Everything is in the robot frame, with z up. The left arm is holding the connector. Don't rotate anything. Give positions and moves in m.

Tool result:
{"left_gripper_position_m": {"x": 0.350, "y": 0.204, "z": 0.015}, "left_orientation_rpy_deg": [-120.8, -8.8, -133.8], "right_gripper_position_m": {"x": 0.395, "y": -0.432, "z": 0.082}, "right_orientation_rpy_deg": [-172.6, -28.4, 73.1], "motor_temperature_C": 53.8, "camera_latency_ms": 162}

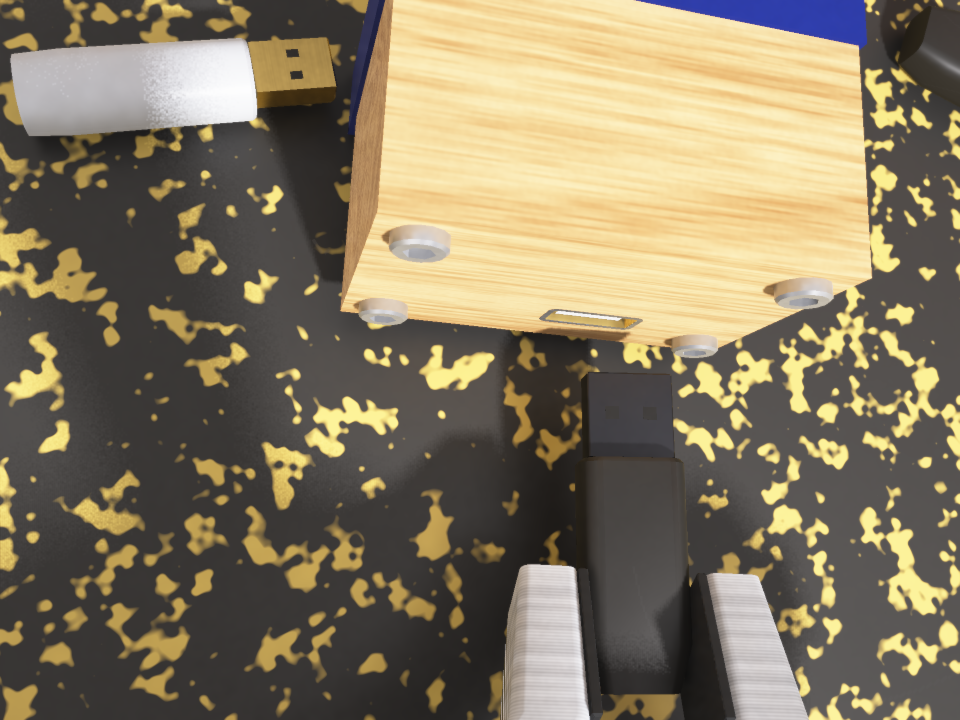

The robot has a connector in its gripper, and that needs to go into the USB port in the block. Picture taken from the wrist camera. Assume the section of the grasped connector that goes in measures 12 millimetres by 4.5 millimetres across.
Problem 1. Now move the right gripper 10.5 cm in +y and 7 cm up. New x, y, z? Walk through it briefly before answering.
Now at {"x": 0.395, "y": -0.432, "z": 0.082}
Move by {"x": 0.000, "y": 0.105, "z": 0.070}
x: 0.395 + 0.000 = 0.395
y: -0.432 + 0.105 = -0.327
z: 0.082 + 0.070 = 0.152
Answer: {"x": 0.395, "y": -0.327, "z": 0.152}
